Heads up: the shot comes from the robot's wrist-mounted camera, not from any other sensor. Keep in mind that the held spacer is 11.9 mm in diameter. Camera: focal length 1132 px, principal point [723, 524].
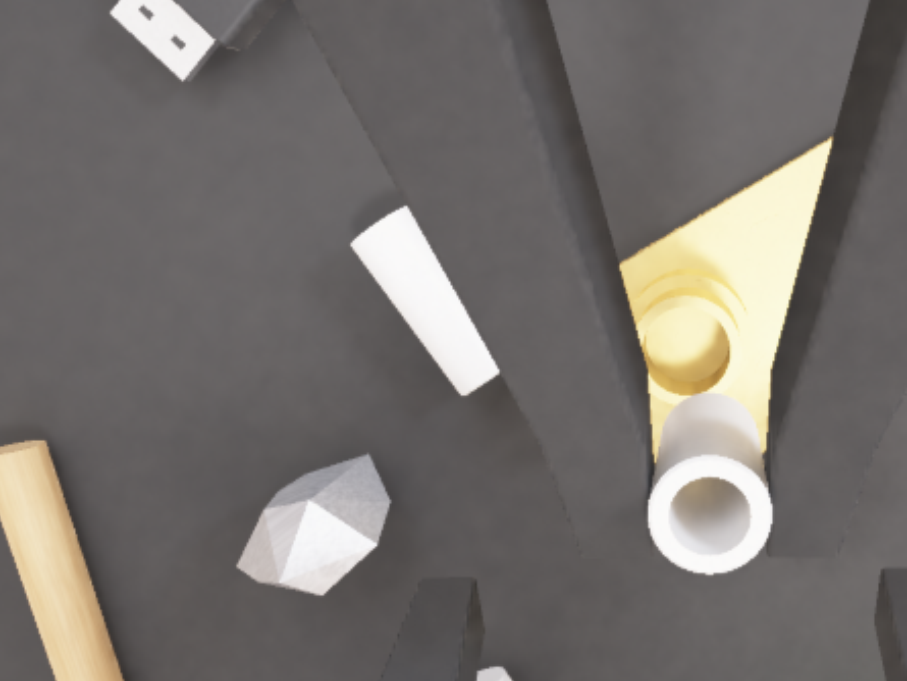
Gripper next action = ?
Move the held spacer 4 mm to the left and 4 mm toward the top of the picture. Then guide it straight in.
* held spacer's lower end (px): [709, 440]
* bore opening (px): [686, 351]
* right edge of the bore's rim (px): [730, 351]
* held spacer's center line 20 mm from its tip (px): [709, 486]
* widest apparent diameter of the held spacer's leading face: 98 px
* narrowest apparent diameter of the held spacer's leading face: 95 px
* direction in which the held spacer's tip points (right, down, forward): [-0.01, -0.31, 0.95]
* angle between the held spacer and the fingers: 54°
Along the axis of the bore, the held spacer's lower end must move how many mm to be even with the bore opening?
Unclear from nearly end-on: about 38 to 57 mm. A side view would settle it.
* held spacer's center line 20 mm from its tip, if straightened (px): [709, 486]
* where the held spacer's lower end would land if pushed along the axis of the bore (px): [709, 376]
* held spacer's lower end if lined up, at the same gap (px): [679, 409]
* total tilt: 0°
